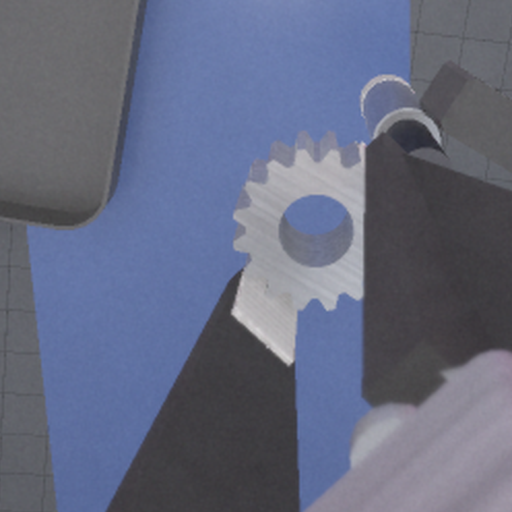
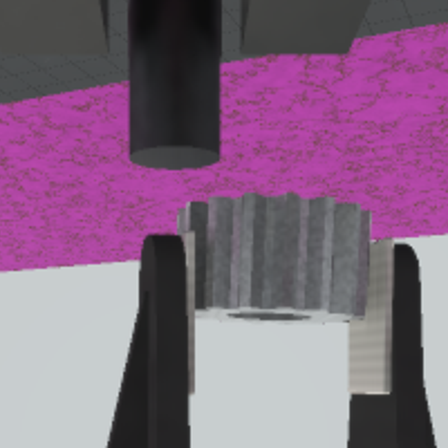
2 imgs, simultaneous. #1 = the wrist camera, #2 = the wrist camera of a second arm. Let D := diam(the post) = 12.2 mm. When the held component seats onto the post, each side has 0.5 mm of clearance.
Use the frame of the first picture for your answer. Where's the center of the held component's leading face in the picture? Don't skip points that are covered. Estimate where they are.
[315, 202]
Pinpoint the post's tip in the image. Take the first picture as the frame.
[425, 177]
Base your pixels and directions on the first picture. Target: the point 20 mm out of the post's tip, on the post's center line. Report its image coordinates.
[443, 213]
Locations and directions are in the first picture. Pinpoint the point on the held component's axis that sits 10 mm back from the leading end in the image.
[315, 220]
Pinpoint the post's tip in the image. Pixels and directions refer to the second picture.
[174, 158]
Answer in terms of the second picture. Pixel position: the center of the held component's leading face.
[273, 214]
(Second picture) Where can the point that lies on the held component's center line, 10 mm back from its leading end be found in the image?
[270, 281]
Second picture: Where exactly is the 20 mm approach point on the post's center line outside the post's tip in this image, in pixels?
[174, 311]
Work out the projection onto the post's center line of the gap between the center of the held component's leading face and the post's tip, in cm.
0.41
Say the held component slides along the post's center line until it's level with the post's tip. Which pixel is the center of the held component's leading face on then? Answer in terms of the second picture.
[273, 187]
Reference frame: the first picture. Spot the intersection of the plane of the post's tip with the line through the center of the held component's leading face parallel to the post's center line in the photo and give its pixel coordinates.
[315, 195]
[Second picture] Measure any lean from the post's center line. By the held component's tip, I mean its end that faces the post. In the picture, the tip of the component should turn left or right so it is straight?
left
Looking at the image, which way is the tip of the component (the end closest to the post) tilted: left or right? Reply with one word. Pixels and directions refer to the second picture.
right
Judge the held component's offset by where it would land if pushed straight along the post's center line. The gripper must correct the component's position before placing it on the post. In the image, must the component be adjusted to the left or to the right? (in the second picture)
To the left
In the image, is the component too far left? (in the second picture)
No
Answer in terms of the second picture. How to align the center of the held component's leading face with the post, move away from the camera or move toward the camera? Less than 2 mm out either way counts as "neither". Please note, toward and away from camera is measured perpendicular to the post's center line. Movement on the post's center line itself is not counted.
toward
